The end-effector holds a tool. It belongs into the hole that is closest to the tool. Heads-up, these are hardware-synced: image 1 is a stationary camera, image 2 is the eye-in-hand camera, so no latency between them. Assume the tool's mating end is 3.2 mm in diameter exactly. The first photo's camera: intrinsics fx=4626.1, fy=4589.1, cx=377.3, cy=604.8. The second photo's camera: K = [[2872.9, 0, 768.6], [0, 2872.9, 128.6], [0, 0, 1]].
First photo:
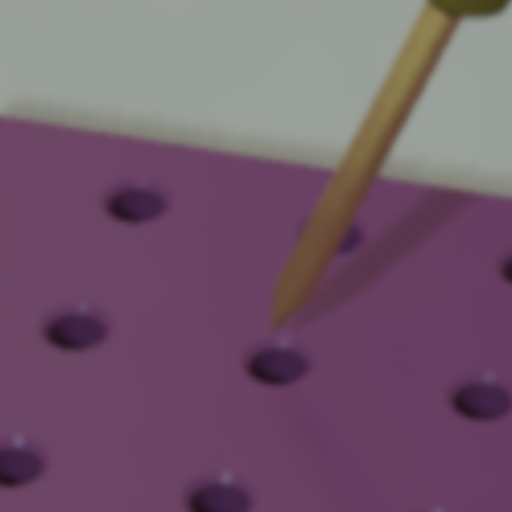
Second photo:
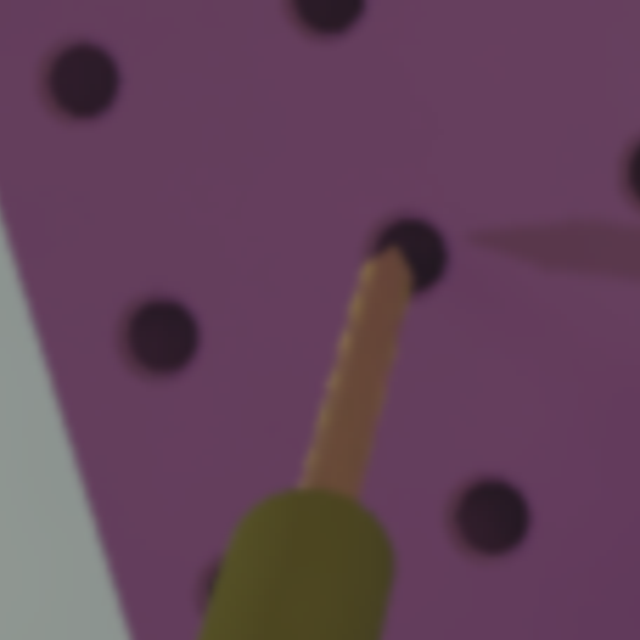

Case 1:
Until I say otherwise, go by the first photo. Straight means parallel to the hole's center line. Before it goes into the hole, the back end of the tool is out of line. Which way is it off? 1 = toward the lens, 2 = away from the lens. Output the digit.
1

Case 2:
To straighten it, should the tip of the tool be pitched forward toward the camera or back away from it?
The tip should be pitched forward toward the camera.
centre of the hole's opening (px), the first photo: [277, 361]
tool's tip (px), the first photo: [272, 330]
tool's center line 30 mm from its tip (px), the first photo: [411, 69]
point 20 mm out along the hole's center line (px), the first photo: [273, 171]
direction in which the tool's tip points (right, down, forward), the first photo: [-0.38, 0.64, 0.67]
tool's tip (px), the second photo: [394, 250]
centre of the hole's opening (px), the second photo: [408, 256]
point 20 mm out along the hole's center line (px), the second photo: [308, 275]
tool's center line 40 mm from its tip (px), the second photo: [310, 565]
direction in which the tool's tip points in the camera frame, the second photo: [-0.02, -0.35, 0.94]
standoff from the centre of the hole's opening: 3.1 mm
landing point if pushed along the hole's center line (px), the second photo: [408, 248]
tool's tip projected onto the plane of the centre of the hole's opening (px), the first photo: [272, 358]
